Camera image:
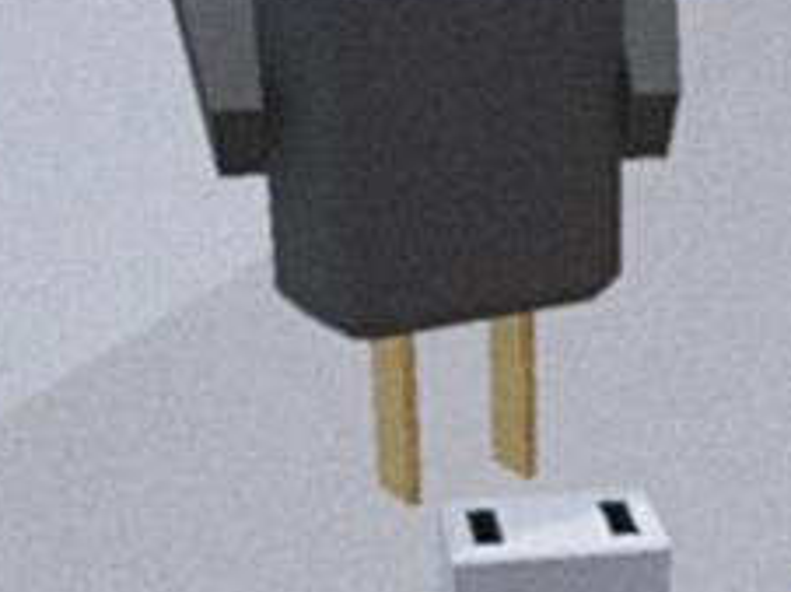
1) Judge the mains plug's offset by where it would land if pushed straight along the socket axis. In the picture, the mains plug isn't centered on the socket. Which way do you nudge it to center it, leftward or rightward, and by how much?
Rightward, 9 mm
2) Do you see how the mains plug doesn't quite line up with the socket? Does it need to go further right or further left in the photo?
It needs to go further right.
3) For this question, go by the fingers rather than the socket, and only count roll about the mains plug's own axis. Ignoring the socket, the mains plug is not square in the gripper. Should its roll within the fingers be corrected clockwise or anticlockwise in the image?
Clockwise
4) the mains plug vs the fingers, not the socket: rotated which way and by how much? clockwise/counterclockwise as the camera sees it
counterclockwise, 22°
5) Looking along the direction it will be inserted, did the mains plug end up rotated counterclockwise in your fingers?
Yes
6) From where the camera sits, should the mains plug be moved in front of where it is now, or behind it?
in front
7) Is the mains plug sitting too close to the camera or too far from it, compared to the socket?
Too far
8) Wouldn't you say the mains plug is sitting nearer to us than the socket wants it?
No
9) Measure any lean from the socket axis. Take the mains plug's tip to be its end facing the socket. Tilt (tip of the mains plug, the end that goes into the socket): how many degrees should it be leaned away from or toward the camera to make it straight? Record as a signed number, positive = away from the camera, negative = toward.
5°
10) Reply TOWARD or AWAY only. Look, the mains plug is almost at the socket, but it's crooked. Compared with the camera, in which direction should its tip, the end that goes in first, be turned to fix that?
AWAY
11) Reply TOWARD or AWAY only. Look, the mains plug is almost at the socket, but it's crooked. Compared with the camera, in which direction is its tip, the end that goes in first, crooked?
TOWARD
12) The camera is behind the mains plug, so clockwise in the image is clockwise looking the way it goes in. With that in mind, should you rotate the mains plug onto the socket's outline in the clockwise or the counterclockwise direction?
Rotate it in the clockwise direction.
